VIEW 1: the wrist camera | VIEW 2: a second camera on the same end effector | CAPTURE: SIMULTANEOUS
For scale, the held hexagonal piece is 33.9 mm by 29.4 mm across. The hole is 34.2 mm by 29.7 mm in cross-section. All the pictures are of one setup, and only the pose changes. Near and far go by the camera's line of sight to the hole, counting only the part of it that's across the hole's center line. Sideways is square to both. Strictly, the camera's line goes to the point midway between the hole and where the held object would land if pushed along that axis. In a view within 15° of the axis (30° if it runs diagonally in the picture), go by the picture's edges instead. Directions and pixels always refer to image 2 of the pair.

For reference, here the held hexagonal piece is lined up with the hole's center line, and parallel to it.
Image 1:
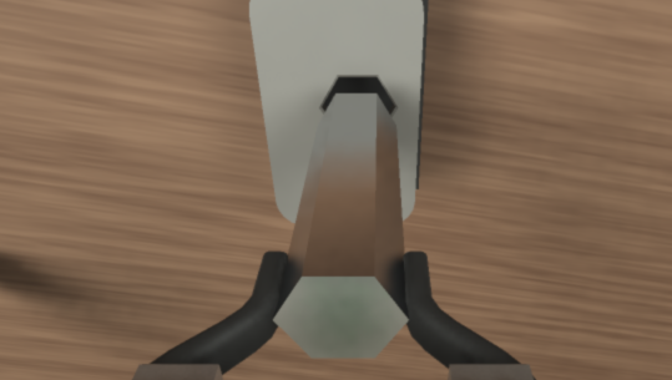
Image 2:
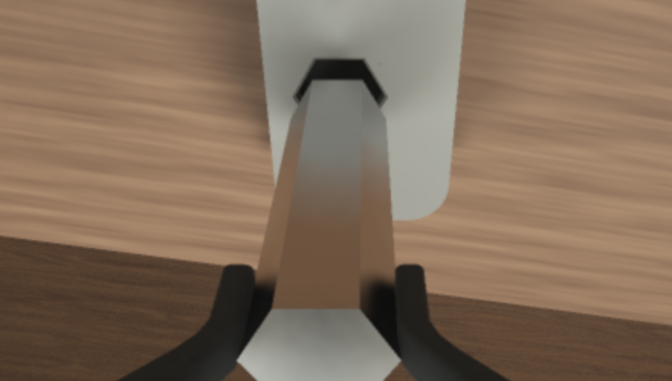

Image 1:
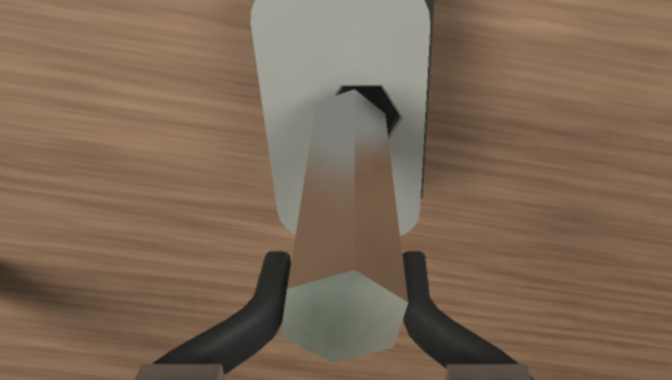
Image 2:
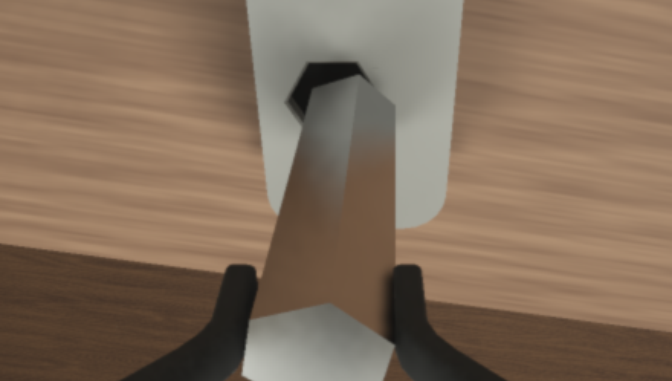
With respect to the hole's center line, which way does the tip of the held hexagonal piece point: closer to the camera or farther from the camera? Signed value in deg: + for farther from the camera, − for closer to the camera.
0
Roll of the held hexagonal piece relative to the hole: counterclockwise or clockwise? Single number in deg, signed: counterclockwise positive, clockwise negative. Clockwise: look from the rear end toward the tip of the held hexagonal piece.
+18
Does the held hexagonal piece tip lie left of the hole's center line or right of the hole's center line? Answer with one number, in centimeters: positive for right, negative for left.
+0.6
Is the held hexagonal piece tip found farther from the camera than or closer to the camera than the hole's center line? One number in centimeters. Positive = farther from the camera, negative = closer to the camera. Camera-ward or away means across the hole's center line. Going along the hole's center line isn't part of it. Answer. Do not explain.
+0.1

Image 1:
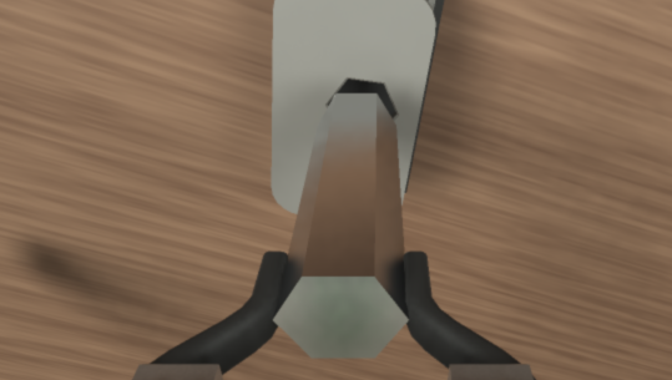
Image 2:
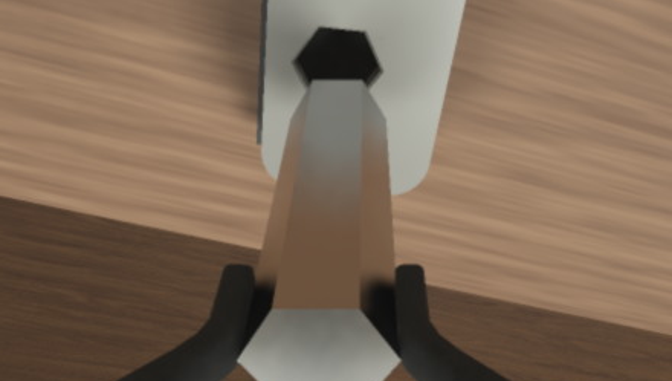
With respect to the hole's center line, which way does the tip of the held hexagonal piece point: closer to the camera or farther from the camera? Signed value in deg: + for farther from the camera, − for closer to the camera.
0
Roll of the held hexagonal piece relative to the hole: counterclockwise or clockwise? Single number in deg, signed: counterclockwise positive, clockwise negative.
+7
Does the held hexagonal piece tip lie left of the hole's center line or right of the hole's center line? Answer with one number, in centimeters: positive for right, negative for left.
0.0
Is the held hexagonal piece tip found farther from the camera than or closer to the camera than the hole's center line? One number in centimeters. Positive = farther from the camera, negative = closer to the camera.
+0.7

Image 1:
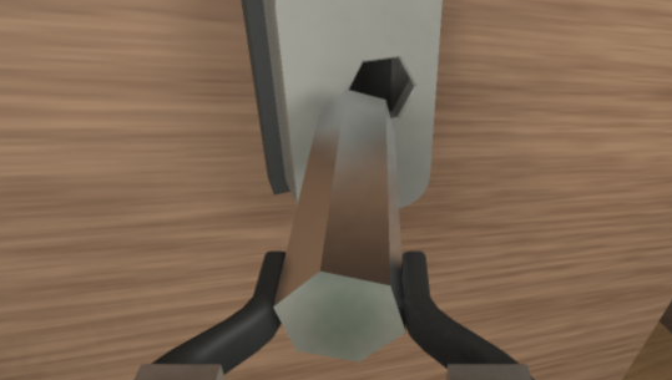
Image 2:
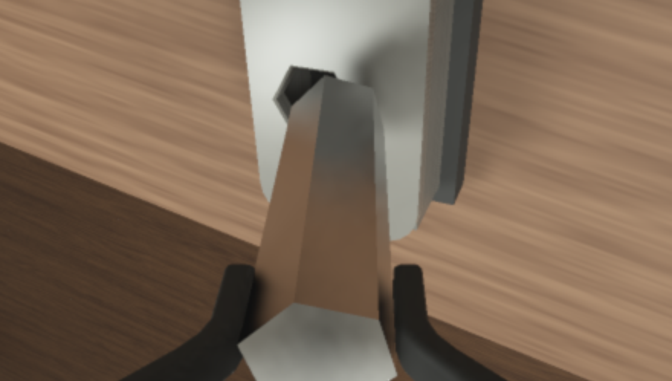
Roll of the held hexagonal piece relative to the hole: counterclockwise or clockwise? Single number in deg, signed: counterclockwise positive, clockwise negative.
-16
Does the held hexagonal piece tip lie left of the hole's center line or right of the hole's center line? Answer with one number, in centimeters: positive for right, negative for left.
+1.0
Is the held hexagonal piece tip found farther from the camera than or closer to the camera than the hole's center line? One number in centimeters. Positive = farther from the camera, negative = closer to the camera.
-1.6
